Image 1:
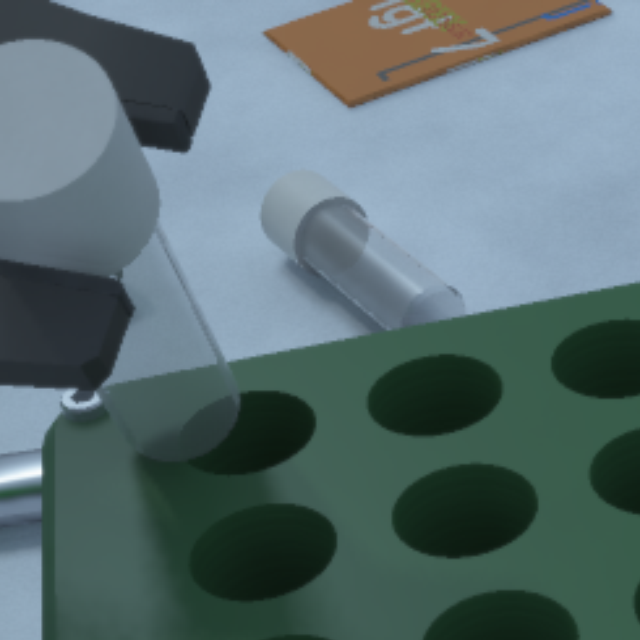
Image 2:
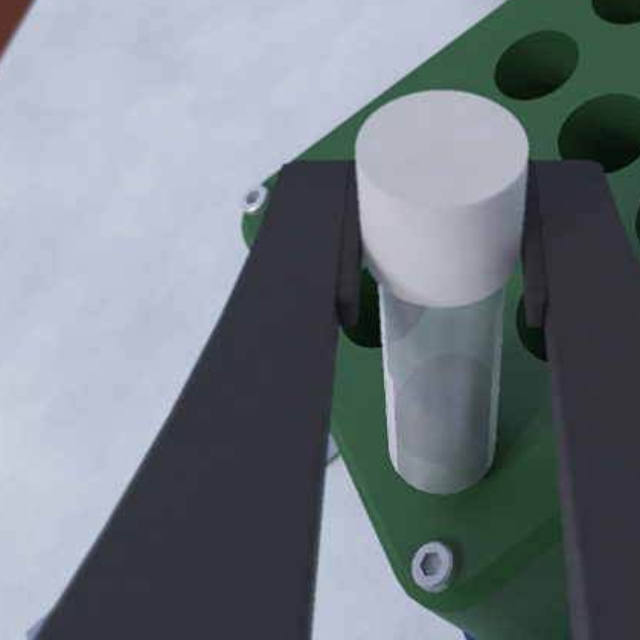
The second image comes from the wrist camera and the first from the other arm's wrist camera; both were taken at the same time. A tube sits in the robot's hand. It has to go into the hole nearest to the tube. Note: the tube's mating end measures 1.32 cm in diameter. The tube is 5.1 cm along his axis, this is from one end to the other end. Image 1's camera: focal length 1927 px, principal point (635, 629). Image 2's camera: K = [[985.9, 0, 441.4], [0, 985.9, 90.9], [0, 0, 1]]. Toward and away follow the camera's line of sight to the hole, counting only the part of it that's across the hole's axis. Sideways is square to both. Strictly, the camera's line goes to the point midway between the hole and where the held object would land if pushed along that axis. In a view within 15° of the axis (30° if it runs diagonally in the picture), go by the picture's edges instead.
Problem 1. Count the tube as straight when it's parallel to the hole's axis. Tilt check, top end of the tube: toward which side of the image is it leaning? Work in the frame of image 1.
Left
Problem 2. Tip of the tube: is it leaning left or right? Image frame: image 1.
Right.
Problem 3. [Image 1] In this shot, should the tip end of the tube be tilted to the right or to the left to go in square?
It should be tilted to the left.
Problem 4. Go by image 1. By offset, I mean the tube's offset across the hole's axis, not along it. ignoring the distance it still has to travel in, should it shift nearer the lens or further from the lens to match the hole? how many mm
nearer the lens, 3.1 mm
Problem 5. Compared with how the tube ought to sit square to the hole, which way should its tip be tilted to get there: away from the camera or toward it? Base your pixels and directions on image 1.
Toward it
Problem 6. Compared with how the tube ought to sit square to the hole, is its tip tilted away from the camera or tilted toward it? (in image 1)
Away from the camera
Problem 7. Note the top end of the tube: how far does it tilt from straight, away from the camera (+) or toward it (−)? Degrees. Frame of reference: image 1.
-25°
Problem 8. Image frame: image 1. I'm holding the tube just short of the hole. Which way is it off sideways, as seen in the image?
Left.
